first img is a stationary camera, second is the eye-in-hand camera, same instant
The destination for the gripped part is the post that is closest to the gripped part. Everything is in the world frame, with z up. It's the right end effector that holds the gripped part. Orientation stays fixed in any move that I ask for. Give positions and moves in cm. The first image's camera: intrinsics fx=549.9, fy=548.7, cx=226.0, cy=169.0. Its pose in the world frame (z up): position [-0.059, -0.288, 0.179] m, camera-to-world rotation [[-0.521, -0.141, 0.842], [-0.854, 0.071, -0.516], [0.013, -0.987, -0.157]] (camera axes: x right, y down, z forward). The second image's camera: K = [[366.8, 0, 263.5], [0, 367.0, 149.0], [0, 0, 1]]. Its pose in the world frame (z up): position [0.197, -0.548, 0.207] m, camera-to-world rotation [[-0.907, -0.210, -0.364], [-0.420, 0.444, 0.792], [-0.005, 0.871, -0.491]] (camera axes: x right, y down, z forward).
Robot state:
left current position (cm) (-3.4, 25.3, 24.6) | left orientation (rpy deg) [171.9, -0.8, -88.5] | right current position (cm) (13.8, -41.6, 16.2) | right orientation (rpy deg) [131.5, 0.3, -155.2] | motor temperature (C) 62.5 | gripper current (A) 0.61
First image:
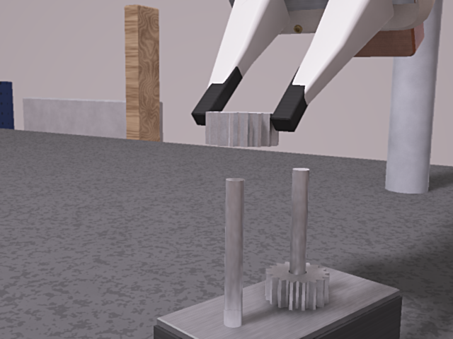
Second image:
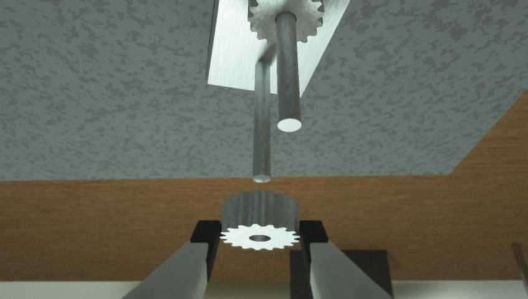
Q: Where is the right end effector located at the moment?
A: (13.8, -41.6, 16.2)
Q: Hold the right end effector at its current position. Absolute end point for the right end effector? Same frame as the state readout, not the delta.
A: (13.8, -41.6, 16.2)
